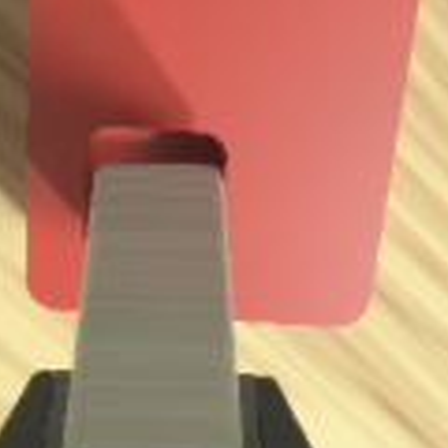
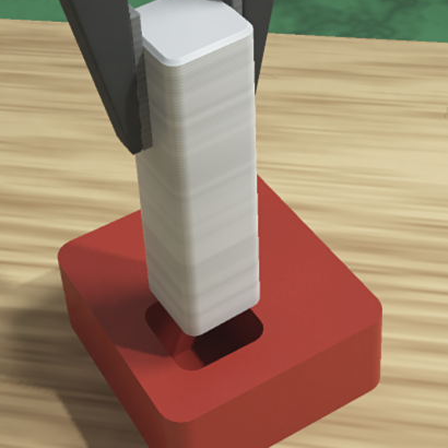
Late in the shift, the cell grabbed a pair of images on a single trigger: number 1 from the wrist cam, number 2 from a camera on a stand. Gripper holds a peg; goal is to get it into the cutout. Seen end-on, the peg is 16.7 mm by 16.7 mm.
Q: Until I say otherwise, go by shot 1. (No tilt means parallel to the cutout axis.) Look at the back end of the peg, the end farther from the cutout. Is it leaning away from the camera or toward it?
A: Away
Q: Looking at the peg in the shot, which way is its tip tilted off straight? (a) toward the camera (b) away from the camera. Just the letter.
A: a
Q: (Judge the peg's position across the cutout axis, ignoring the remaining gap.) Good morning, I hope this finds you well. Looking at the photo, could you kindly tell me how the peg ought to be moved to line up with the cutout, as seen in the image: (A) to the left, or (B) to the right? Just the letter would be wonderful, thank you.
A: A
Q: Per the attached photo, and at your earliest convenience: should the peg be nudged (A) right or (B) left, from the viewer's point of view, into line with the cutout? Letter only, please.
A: B
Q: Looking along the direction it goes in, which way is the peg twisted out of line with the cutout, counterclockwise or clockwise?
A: It's twisted 2° counterclockwise out of line.
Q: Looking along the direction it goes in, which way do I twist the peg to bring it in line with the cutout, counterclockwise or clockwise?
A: Twist it 2° clockwise.
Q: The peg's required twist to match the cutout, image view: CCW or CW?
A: CW
